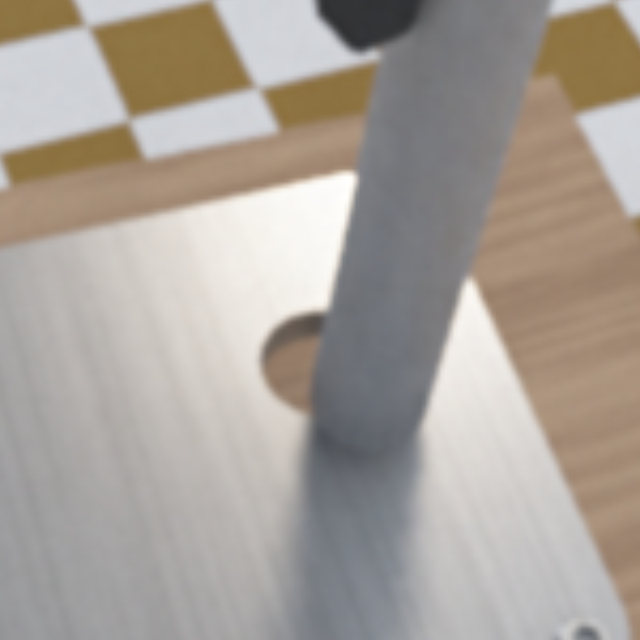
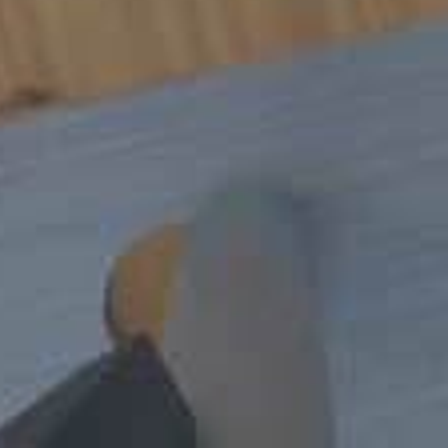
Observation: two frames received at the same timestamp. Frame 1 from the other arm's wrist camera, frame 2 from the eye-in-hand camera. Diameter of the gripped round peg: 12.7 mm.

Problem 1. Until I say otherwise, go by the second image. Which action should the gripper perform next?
Tilt the gripped round peg's rear end 3 degrees to the left and 3 degrees away from the viewer, pivoting on its tip. Move the gripped round peg 4.6 mm to the left and 5.6 mm away from the viewer. Then push it straight in.
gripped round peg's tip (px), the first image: [368, 398]
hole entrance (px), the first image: [324, 362]
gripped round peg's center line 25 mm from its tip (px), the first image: [402, 267]
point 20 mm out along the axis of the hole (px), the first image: [338, 248]
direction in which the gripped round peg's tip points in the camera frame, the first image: [-0.11, 0.59, 0.80]
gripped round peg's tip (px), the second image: [246, 261]
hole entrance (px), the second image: [180, 301]
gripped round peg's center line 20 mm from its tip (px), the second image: [244, 318]
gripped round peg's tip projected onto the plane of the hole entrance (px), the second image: [247, 255]
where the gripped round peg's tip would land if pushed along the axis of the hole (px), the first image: [367, 407]
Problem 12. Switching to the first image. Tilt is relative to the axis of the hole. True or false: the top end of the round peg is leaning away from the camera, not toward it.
False
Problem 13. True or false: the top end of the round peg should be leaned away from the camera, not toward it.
True
